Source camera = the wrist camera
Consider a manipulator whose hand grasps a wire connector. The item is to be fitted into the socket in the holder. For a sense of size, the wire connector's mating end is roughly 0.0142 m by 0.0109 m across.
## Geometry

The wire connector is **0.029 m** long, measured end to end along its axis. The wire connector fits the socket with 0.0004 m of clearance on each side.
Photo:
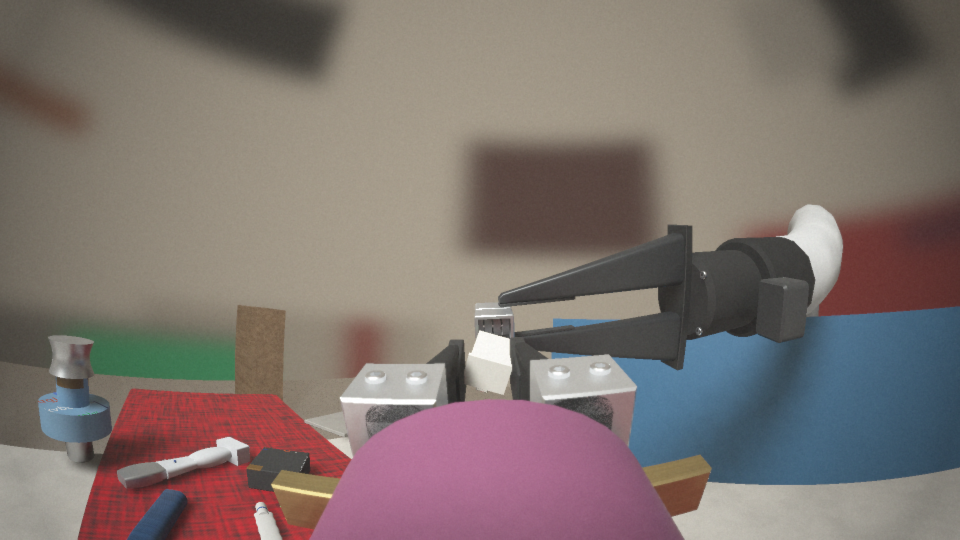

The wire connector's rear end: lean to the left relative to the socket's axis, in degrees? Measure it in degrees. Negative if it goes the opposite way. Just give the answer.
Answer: +5.9
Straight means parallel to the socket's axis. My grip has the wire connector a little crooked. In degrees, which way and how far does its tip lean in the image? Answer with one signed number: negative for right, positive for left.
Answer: -5.9°
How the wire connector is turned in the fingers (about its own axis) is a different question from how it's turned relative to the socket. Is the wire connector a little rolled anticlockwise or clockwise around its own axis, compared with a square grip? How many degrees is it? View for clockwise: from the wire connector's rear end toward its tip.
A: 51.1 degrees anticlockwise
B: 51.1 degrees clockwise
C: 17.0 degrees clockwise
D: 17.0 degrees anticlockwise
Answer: C
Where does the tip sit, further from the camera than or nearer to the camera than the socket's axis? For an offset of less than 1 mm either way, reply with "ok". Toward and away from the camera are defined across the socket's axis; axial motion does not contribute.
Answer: Further
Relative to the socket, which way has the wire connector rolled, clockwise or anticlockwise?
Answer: Clockwise
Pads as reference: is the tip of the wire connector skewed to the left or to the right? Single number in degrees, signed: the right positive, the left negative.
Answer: +5.9
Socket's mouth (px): (494, 331)
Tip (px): (492, 346)
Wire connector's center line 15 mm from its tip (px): (489, 360)
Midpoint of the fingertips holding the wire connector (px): (487, 362)
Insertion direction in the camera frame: [0.01, -0.14, 0.99]
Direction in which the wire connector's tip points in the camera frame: [0.11, -0.15, 0.98]
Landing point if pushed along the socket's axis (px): (491, 334)
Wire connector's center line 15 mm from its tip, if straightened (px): (493, 360)
